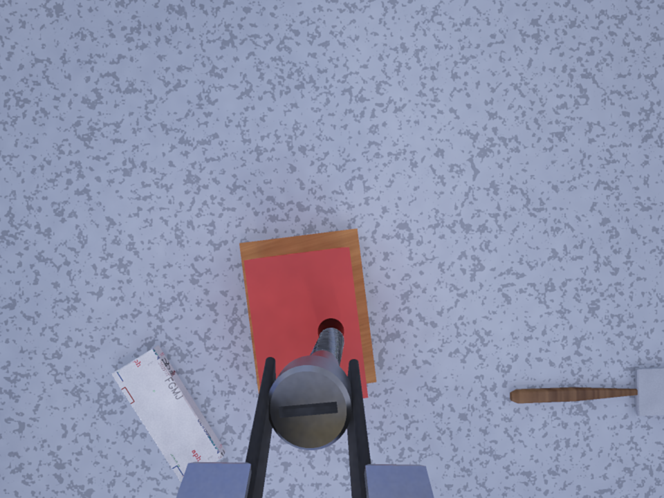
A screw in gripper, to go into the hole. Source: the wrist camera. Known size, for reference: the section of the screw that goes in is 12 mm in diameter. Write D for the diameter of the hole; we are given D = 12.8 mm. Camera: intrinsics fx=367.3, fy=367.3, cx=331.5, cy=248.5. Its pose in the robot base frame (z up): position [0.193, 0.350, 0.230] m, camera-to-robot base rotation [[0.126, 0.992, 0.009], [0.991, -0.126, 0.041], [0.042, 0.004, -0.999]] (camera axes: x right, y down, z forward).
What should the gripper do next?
Tilt the screw's rear end 7° right, pivoting on its tip. Shift the screw 1.5 mm toward the top of the picture. Then guide it straight in.

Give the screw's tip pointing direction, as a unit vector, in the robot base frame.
[0.01, 0.13, -0.99]

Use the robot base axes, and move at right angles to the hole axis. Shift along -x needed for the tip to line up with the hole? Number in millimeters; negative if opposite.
1.5

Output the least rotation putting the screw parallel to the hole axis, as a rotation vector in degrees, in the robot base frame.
[-7, 0, 0]
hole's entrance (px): (330, 331)
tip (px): (331, 340)
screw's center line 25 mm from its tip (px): (325, 357)
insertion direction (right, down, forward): [-0.04, 0.00, 1.00]
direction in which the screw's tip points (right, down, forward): [0.09, -0.01, 1.00]
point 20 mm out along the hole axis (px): (332, 342)
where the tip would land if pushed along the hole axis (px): (330, 334)
